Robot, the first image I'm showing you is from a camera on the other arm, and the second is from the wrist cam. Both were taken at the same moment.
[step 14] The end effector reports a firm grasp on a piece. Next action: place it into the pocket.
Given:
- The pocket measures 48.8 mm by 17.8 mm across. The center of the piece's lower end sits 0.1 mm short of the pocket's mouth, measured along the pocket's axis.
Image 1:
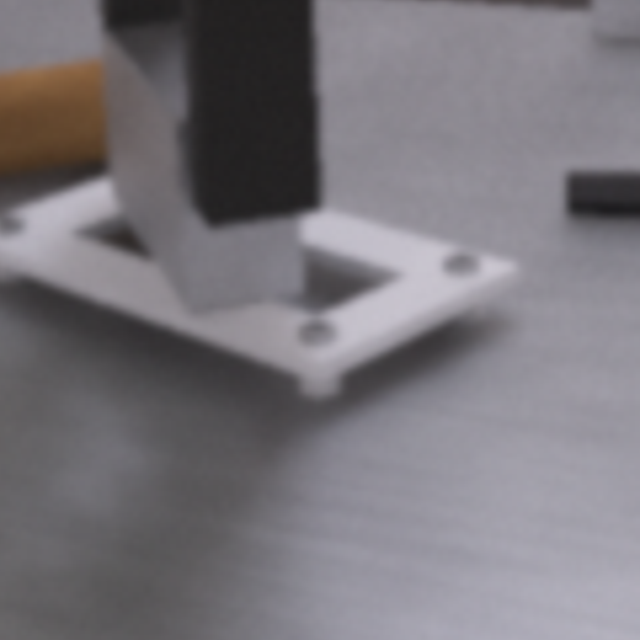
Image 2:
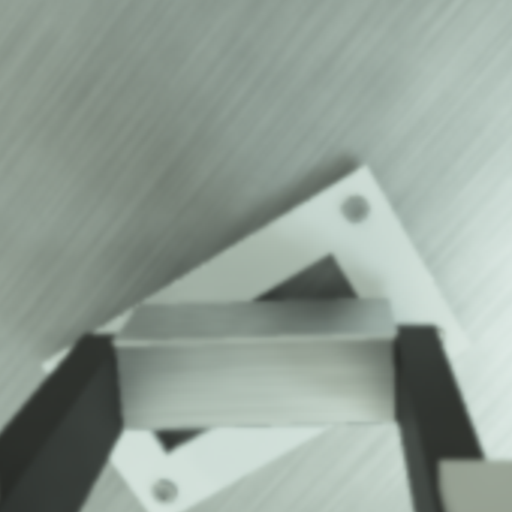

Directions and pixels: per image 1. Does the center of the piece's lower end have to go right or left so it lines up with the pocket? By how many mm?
4 mm right
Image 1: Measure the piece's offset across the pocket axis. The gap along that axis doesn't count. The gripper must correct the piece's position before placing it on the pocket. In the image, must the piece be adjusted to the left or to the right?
To the right
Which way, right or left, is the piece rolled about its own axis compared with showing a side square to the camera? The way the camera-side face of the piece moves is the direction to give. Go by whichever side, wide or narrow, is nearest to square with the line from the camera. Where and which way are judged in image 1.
right
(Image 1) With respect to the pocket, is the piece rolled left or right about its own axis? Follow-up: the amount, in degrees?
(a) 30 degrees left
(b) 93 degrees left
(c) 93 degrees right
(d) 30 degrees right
a
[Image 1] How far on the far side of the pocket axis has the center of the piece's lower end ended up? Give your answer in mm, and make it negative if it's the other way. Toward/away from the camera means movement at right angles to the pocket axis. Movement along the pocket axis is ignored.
3
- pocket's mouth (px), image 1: [231, 253]
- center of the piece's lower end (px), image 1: [201, 245]
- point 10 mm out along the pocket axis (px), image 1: [228, 184]
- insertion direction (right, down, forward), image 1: [0.05, 0.97, 0.24]
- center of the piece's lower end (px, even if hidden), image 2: [266, 340]
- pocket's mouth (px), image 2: [246, 357]
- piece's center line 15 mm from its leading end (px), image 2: [261, 363]
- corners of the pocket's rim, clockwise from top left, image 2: [114, 382], [331, 252], [380, 332], [166, 456]
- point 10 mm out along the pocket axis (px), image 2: [241, 373]
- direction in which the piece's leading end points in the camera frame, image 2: [0.00, -0.32, 0.95]
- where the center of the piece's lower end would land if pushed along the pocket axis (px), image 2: [266, 340]
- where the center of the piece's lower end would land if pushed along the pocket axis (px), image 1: [201, 246]
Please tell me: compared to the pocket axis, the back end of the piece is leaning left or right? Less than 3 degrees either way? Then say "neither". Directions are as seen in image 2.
neither
